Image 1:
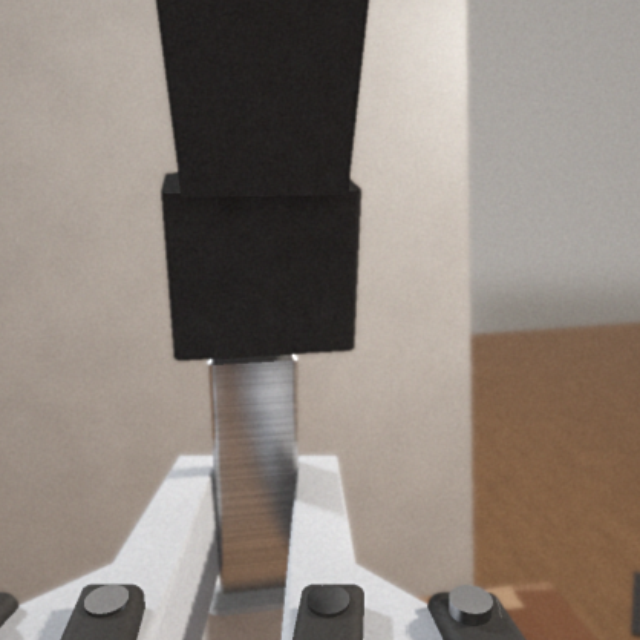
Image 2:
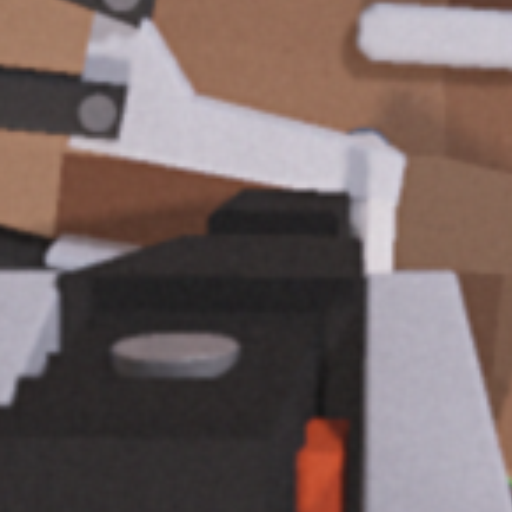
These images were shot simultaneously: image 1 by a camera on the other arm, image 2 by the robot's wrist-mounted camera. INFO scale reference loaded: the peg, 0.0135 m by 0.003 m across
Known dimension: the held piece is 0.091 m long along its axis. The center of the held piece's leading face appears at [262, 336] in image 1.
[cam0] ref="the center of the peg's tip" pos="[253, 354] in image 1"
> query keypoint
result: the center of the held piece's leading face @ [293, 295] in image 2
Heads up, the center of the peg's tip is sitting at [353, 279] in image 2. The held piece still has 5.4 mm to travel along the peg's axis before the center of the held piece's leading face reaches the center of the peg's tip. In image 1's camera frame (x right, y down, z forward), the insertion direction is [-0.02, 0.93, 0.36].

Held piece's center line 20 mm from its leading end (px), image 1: [260, 189]
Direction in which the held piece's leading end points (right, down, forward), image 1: [-0.03, 0.92, 0.39]
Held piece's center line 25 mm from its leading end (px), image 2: [267, 341]
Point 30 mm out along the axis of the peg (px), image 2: [347, 331]
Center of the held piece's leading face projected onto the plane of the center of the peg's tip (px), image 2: [296, 287]
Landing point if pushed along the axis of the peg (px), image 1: [263, 372]
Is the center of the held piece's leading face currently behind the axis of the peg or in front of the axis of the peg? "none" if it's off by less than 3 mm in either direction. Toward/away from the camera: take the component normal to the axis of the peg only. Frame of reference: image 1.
In front
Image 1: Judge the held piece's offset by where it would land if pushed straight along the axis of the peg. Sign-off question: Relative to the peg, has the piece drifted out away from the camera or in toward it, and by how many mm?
In toward the camera, 6.4 mm
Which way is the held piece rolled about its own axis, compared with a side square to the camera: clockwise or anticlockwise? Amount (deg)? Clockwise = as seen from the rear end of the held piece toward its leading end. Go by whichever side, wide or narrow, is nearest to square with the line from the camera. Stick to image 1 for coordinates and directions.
5° anticlockwise
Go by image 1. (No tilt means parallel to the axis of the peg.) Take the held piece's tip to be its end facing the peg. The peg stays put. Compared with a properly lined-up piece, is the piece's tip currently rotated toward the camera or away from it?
The tip is rotated 2° away from the camera.
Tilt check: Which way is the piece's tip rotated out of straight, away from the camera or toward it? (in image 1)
The tip is rotated 2° away from the camera.
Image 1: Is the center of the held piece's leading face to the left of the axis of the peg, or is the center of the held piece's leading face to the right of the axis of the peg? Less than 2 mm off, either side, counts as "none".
none
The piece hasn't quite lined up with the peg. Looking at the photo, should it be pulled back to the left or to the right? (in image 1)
It should be pulled back to the left.
